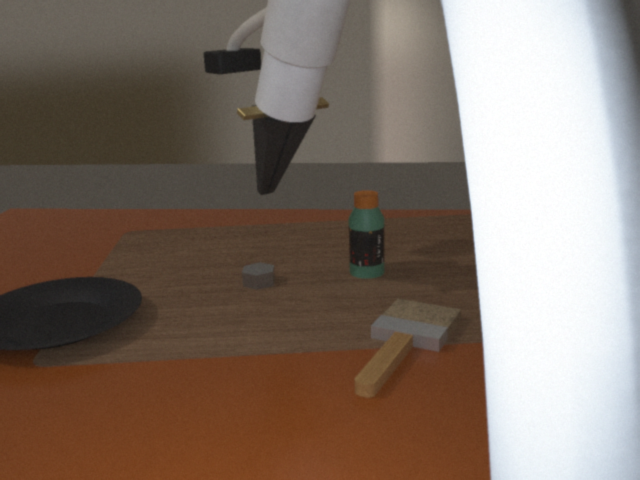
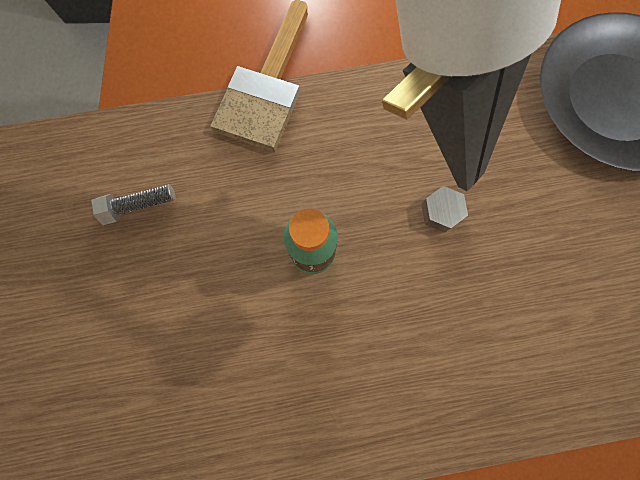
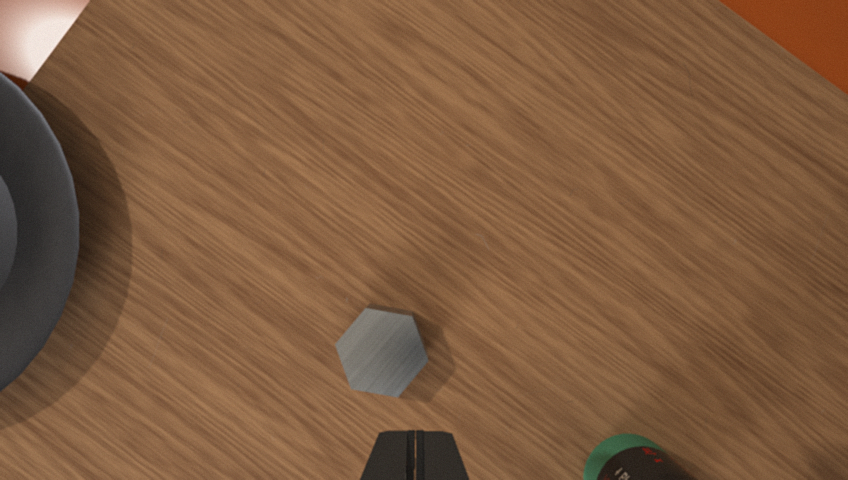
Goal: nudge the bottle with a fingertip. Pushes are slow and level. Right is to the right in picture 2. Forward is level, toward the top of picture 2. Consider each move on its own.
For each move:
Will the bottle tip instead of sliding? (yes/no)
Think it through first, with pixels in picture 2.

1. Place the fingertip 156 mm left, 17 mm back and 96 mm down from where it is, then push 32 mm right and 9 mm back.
Center of mass: (311, 243)
Path: (265, 236) to (299, 245)
The push is 11 mm up, and the edge of the base is 21 mm past the center of mass.
Tipping takes table friction over about 1.9, and most tables have less.
Answer: no

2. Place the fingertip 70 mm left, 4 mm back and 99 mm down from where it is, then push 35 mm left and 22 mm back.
Center of mass: (311, 243)
Path: (356, 223) to (319, 246)
The push is 8 mm up, and the edge of the base is 21 mm past the center of mass.
Tipping takes table friction over about 2.6, and most tables have less.
Answer: no
